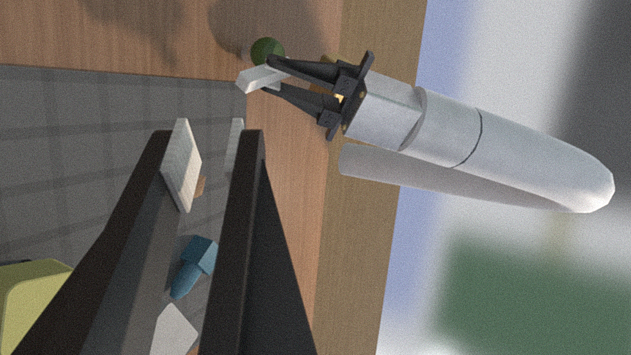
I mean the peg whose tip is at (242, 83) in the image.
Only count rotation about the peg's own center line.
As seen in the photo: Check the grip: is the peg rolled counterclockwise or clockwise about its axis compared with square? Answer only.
clockwise
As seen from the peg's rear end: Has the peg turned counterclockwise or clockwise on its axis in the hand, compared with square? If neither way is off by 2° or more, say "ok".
counterclockwise
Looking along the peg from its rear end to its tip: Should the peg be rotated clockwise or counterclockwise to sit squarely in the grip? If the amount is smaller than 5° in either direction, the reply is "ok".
clockwise
